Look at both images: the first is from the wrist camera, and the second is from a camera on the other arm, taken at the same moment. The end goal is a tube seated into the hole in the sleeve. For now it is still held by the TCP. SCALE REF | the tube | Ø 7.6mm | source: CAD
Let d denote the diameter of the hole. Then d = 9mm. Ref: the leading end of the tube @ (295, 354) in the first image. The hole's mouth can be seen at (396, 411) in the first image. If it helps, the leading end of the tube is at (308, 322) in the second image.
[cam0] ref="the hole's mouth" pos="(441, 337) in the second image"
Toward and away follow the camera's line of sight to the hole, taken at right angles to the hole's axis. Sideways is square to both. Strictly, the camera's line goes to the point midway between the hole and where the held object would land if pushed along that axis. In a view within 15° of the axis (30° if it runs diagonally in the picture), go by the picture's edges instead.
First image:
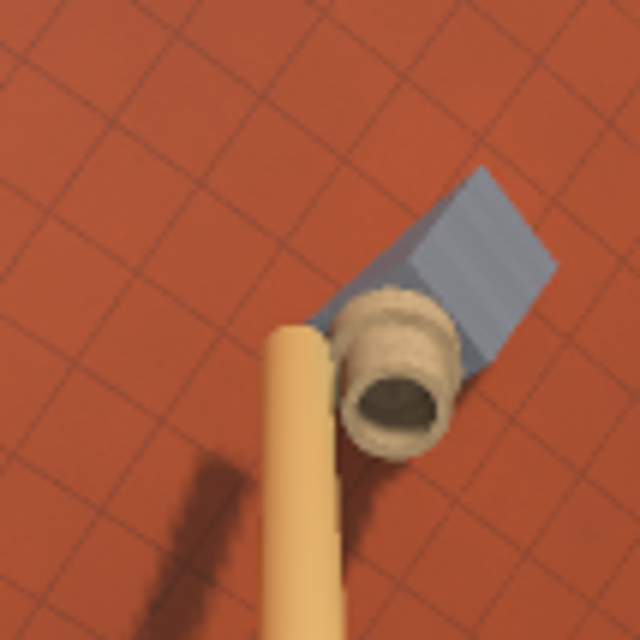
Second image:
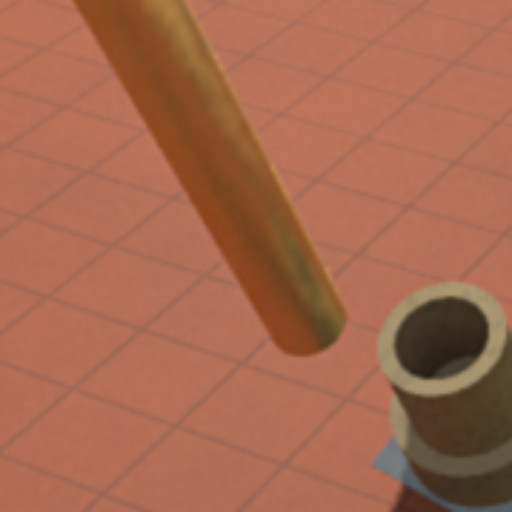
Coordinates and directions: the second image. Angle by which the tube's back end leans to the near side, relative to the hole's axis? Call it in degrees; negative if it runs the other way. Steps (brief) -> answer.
Tip at (308, 322)
30 mm back along its center line: (197, 120)
If it were straight, that would be at (192, 118)
The difference has a component of 4.4 px to the near side
At about 8.62 px/mm, that's 4.4 / 8.62 = 0.5 mm
Its back end leans asin(0.5 / 30) = 1° that way, so its tip points to the far side
Answer: 1

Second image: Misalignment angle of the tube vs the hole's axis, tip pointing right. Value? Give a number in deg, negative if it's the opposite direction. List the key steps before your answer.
Tip at (308, 322)
30 mm back along its center line: (197, 120)
If it were straight, that would be at (192, 118)
The difference has a component of 3.1 px right
At about 12.3 px/mm, that's 3.1 / 12.3 = 0.3 mm
Its back end leans asin(0.3 / 30) = 1° that way, so its tip points left
Answer: -1

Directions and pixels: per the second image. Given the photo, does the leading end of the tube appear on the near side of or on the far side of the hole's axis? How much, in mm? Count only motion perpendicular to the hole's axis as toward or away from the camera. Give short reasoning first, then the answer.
The second image: tip at (308, 322), hole at (441, 337)
The first image: tip at (295, 354), hole at (396, 411)
Let g be the gap along the axis, d the offset away from the second image's camera, and s the offset to the right in the second image
s ≈ -10.2 mm
In the second image it looks 6.7 mm out along the axis: 0.6 g + 0.8 d + 0.04 s = 6.7
In the first image it looks -7.4 mm out along the axis: 0.44 g - 0.9 d - 0.03 s = -7.4
Solving: g = 0.3 mm, d = 8.7 mm
Answer: far side, 8.7 mm
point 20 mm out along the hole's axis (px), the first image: (404, 494)
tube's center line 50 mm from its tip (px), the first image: (300, 591)
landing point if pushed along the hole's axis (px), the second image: (309, 323)
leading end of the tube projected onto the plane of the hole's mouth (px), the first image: (295, 354)
